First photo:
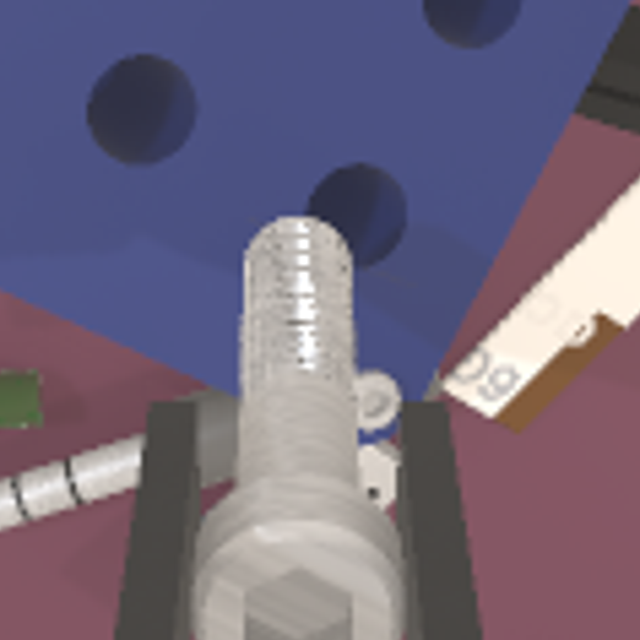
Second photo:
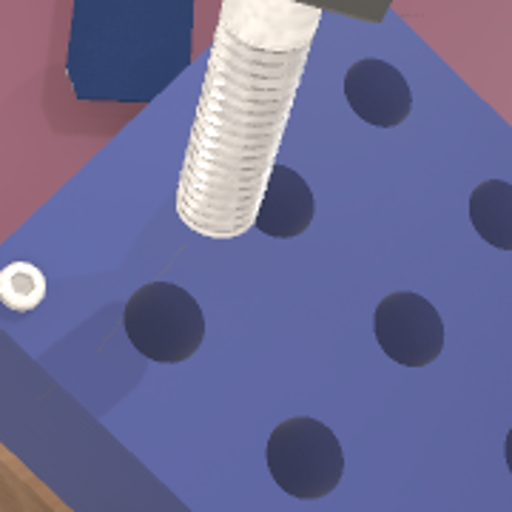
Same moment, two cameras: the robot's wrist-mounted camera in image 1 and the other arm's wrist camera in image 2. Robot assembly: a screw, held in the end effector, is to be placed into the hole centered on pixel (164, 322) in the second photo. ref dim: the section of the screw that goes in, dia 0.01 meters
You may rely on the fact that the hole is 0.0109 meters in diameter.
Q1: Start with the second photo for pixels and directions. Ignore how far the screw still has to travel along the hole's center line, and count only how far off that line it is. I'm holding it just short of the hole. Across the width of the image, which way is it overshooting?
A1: To the right.
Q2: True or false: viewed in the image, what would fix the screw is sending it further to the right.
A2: False
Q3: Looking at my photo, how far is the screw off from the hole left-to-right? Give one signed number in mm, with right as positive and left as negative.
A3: +1.9 mm
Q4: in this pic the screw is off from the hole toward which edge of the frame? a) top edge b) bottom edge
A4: a
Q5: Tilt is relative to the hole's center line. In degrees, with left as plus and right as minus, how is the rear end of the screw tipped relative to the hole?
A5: +9°
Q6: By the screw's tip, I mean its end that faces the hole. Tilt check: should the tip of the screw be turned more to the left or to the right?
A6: left
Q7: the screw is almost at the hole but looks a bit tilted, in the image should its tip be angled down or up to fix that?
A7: its tip should be angled up.
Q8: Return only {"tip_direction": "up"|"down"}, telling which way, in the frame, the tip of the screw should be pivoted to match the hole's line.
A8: {"tip_direction": "up"}
